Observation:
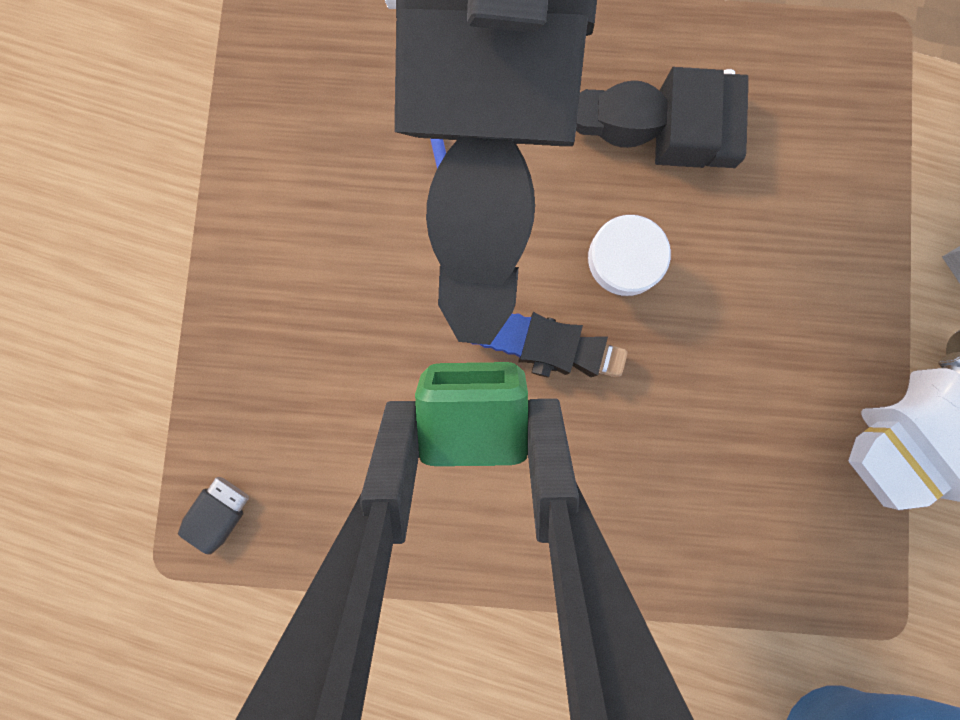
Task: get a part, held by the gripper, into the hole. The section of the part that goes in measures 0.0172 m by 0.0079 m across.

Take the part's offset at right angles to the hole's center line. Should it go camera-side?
No.

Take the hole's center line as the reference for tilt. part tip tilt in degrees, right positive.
-5

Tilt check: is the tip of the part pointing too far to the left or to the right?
left

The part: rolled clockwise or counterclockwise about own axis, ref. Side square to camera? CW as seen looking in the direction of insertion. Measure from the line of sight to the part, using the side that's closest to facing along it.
clockwise

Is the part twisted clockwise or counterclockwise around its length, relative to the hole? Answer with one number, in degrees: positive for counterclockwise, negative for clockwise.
-7

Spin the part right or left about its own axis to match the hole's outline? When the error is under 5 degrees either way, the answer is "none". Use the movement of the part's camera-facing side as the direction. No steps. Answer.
right

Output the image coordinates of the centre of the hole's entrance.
(468, 377)

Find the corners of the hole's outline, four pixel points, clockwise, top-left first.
(434, 371), (504, 370), (505, 383), (431, 384)

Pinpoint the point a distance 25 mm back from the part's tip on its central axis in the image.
(482, 234)

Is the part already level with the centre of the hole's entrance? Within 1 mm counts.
no

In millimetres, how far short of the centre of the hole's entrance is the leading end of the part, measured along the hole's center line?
9.8 mm

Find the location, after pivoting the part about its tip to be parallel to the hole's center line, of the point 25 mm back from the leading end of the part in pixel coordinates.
(472, 234)

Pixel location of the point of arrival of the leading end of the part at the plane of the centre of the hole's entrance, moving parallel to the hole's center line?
(476, 379)

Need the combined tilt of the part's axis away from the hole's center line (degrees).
5
